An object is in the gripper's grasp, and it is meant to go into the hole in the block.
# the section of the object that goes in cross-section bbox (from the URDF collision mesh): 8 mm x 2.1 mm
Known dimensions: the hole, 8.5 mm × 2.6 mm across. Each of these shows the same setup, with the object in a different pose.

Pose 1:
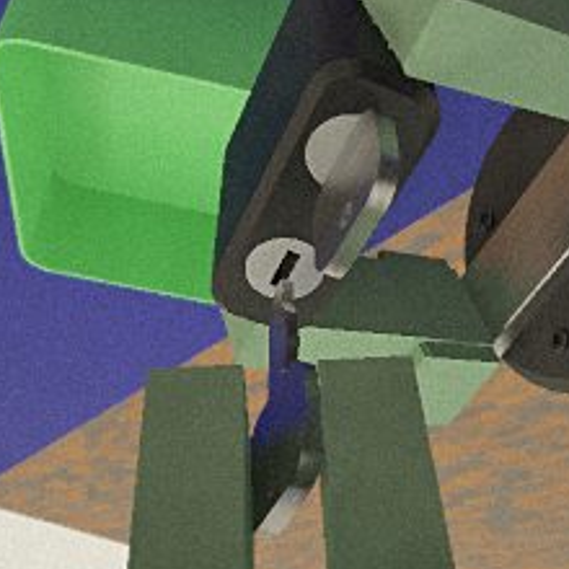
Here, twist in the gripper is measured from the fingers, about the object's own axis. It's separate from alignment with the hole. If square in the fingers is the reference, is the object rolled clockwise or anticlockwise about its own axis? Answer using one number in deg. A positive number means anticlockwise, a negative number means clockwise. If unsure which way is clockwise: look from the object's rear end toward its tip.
-25
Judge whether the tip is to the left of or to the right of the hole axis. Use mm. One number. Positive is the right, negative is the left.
0
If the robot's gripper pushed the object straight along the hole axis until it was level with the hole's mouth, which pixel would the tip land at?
(284, 270)
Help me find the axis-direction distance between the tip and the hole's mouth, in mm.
4 mm

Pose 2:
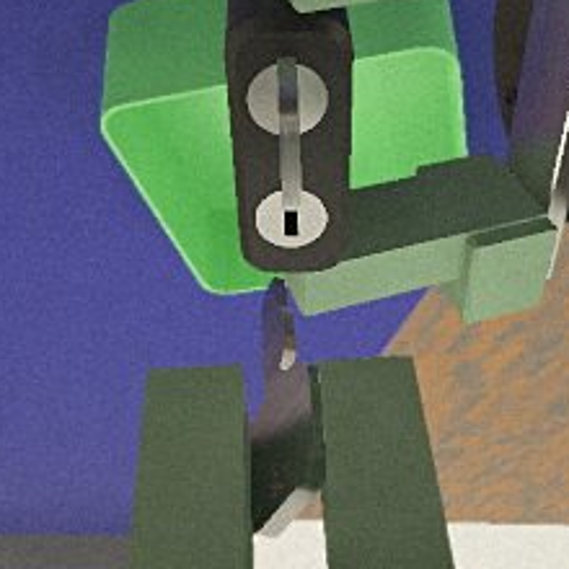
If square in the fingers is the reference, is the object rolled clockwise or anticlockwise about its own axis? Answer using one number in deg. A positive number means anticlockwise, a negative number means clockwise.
-29
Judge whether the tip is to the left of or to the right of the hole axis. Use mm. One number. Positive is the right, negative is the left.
-3
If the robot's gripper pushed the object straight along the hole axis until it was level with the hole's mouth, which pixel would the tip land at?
(274, 203)
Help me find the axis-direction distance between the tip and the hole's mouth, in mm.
23 mm

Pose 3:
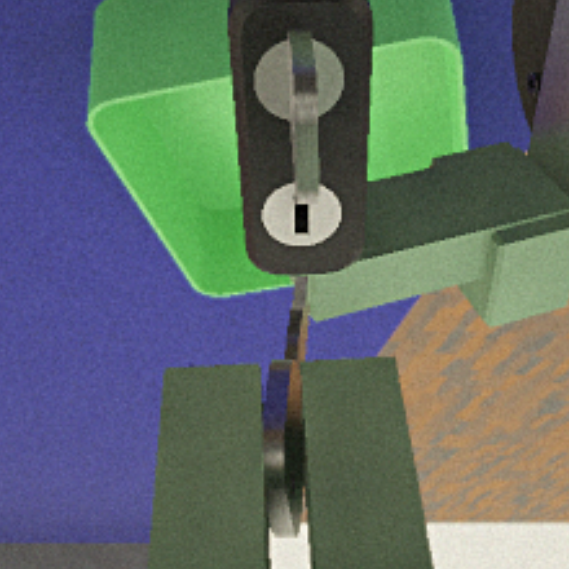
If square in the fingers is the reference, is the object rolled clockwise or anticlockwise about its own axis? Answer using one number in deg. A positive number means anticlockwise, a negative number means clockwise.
+5
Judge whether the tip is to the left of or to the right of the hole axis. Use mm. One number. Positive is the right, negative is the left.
-1
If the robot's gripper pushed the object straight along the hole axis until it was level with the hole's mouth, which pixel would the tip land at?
(299, 243)
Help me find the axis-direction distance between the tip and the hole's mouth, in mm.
11 mm
